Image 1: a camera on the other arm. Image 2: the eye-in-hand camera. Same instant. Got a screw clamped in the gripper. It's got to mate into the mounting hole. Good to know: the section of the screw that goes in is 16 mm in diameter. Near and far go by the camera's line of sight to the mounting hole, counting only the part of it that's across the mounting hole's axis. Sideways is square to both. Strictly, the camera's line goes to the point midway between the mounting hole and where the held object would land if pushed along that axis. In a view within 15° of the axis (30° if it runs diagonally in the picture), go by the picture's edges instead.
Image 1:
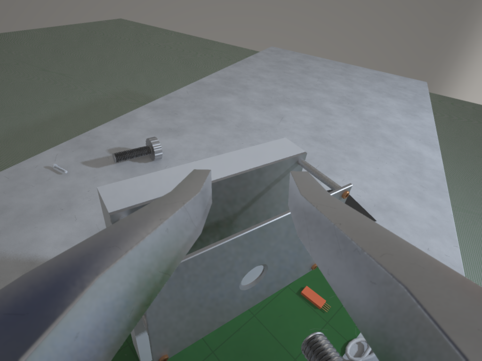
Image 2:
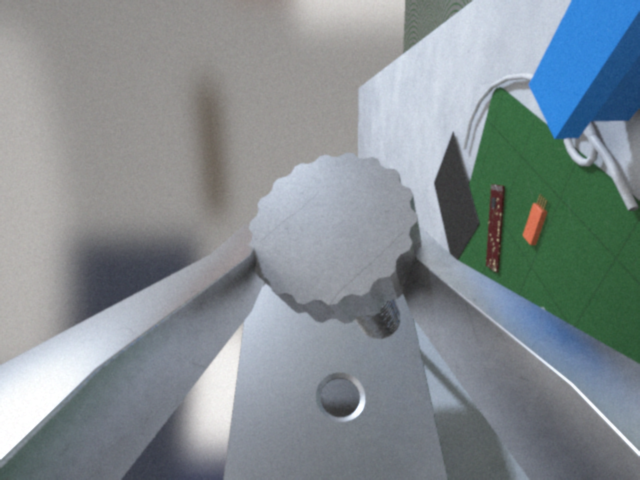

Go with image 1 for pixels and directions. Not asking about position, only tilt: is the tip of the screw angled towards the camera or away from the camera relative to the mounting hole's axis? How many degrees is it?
away, 21 deg
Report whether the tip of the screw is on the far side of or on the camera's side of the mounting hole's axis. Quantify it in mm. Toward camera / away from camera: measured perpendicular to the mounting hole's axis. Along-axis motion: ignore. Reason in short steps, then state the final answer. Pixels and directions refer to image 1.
Image 1: tip at (312, 342), mounting hole at (254, 277)
Image 2: tip at (379, 318), mounting hole at (340, 396)
Let g be the gap along the axis, d the offset away from image 1's camera, and s the offset to the right in image 1
s ≈ 2.8 mm
In image 1 it looks 46.5 mm out along the axis: 0.92 g + 0.39 d = 46.5
In image 2 it looks 12.4 mm across the axis (right is positive): 0.81 d - 0.59 s = 12.4
Solving: g = 43.2 mm, d = 17.3 mm
So: far side, 17.3 mm
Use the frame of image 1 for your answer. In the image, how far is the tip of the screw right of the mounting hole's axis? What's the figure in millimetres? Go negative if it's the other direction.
+2.8
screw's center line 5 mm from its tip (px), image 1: (317, 349)
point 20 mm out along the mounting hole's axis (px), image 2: (341, 375)
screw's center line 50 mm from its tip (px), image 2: (348, 261)
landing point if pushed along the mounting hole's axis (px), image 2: (369, 371)
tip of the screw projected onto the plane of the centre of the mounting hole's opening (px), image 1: (264, 282)
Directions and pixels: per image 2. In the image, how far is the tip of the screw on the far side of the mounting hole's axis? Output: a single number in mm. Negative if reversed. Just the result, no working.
+13.4
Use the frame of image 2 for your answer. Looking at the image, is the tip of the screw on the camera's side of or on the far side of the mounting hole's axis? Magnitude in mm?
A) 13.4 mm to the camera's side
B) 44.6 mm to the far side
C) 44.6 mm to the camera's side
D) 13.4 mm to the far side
D
